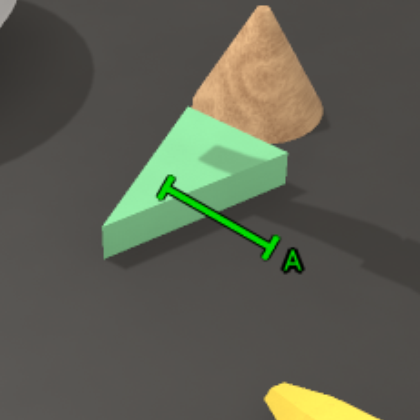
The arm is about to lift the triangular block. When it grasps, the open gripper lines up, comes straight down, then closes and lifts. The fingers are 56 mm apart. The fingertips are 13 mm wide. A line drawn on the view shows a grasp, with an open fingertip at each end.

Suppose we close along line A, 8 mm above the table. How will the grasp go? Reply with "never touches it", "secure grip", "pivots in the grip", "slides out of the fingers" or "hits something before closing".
hits something before closing
